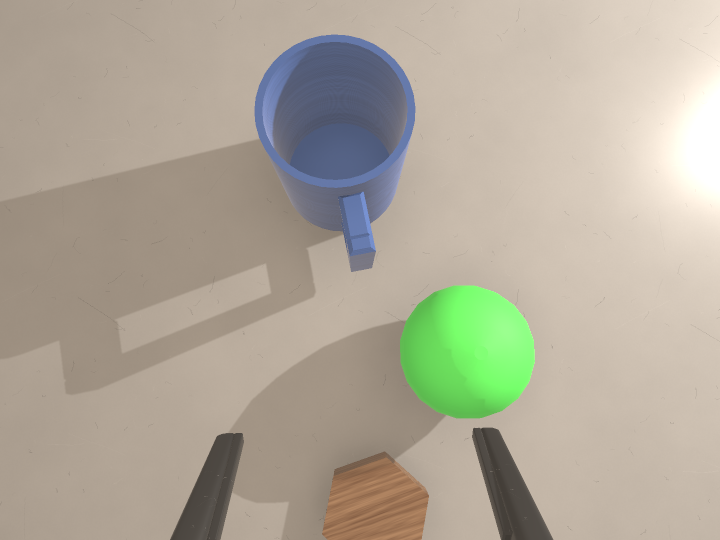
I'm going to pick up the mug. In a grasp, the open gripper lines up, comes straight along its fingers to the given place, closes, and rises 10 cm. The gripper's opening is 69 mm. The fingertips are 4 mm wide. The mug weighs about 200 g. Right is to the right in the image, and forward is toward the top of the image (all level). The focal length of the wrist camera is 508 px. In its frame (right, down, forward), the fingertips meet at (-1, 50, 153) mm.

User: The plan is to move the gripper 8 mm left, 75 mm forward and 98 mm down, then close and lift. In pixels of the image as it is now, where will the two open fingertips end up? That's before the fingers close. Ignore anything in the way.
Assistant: (273, 247) and (408, 245)

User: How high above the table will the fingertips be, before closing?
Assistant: 46 mm

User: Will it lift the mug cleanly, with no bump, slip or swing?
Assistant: Yes
